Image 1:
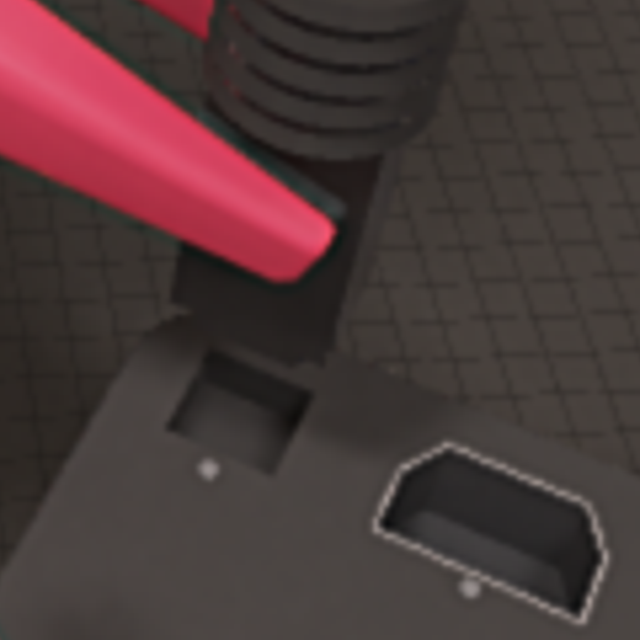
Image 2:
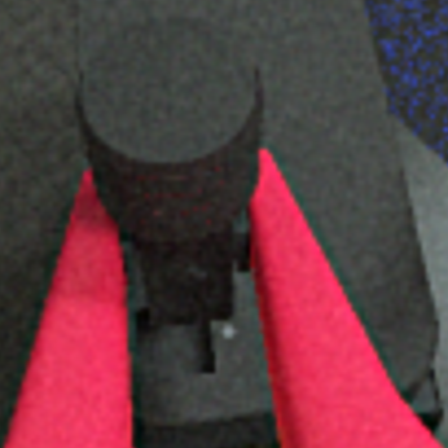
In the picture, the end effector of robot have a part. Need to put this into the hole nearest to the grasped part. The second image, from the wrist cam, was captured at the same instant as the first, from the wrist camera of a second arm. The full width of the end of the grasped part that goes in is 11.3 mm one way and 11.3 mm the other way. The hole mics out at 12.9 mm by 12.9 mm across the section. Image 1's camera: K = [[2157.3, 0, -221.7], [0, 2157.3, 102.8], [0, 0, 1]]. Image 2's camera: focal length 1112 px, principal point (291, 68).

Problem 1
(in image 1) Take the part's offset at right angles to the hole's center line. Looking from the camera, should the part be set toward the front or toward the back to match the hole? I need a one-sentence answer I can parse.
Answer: It should be set toward the back.
